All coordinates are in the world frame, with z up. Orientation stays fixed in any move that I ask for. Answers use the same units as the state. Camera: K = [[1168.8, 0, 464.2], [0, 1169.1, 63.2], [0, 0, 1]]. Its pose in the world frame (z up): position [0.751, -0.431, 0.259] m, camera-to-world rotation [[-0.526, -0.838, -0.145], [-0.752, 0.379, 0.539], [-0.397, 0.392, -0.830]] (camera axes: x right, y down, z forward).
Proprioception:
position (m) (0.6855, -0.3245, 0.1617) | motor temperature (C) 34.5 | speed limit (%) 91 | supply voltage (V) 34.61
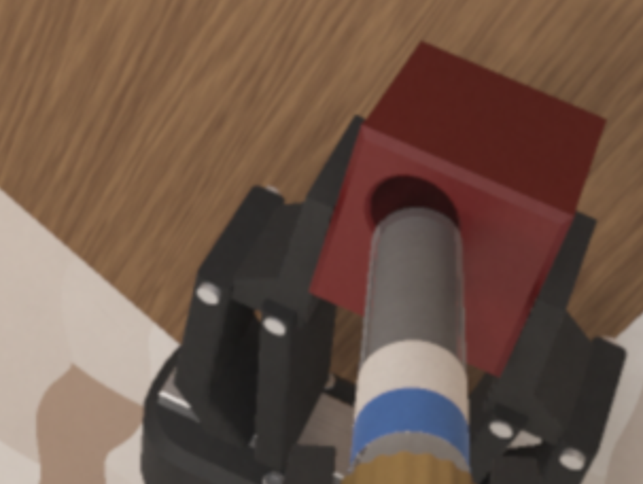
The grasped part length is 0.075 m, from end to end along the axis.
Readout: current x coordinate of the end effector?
0.6855 m

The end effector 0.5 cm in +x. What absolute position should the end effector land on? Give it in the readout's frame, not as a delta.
(0.6905, -0.3245, 0.1617)
